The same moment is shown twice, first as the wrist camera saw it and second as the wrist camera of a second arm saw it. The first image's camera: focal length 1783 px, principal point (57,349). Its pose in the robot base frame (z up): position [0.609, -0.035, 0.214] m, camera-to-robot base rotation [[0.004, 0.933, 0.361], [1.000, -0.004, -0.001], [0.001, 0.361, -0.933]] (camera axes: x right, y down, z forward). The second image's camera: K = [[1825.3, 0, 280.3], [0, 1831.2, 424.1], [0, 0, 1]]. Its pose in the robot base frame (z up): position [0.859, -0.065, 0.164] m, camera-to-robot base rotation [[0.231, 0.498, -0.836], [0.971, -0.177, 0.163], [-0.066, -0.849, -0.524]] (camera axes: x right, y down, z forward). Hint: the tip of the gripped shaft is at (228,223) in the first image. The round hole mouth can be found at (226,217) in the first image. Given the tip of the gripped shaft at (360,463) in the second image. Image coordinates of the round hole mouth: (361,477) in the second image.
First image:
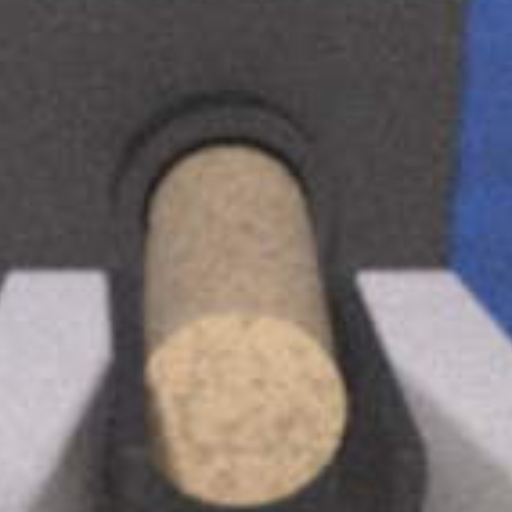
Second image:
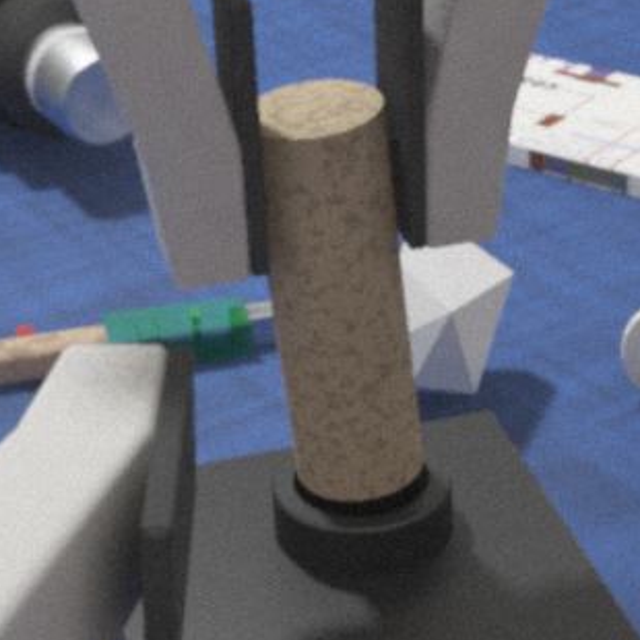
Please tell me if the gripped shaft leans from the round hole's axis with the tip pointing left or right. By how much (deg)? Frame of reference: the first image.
Right, 4°
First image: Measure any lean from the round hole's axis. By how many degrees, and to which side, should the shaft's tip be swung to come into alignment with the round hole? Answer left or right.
4 degrees, left
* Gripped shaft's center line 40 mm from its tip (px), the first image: (236,364)
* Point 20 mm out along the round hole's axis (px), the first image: (245,278)
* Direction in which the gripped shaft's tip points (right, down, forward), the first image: [0.07, -0.36, 0.93]
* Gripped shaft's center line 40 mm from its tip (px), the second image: (322,186)
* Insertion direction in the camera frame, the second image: [0.07, 0.85, 0.52]
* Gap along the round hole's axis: 2.3 mm
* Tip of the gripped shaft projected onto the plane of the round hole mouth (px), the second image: (361,478)
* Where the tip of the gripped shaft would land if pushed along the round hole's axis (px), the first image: (226,217)
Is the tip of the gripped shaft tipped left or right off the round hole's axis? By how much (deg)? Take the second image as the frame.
Right, 4°
